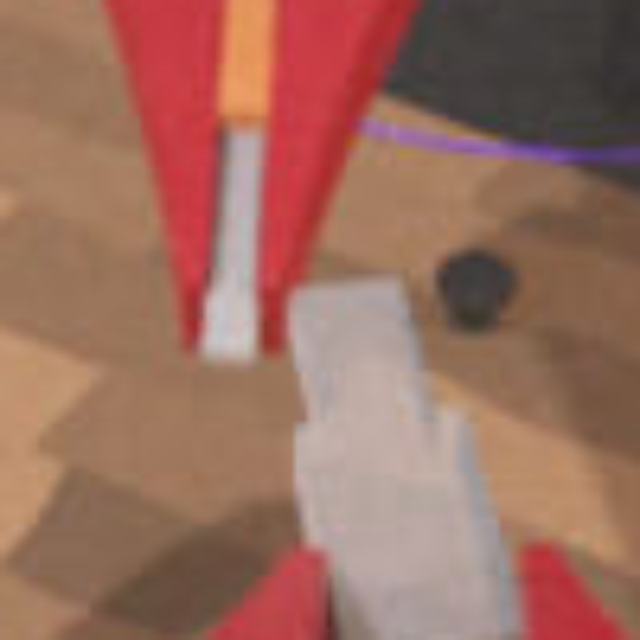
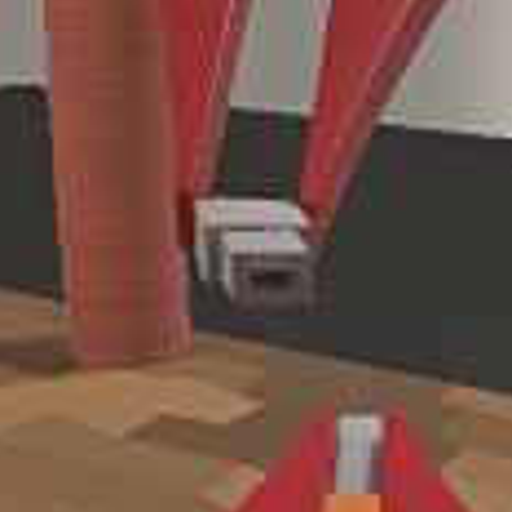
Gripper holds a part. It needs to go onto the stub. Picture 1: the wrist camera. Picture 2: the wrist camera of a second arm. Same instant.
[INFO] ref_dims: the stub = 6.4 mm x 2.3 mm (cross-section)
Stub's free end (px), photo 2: [360, 423]
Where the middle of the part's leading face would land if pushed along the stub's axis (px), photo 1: [345, 246]
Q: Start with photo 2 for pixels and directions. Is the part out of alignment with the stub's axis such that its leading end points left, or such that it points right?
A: Right
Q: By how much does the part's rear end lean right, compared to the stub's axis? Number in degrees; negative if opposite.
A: -11.0
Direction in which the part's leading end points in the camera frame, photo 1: [-0.21, -0.82, 0.53]
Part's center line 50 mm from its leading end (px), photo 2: [242, 225]
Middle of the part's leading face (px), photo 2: [271, 278]
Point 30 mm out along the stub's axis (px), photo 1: [214, 560]
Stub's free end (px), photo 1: [228, 357]
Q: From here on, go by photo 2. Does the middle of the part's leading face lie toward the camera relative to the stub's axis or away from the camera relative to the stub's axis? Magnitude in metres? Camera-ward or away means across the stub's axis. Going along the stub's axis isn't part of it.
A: Toward, 0.016 m
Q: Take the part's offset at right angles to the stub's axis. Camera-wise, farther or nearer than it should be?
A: Nearer
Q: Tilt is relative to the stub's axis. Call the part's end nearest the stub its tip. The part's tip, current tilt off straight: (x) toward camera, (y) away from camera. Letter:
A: x
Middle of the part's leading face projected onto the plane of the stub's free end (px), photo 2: [266, 292]
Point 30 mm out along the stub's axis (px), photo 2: [364, 365]
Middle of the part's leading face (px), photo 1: [344, 305]
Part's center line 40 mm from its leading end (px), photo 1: [418, 608]
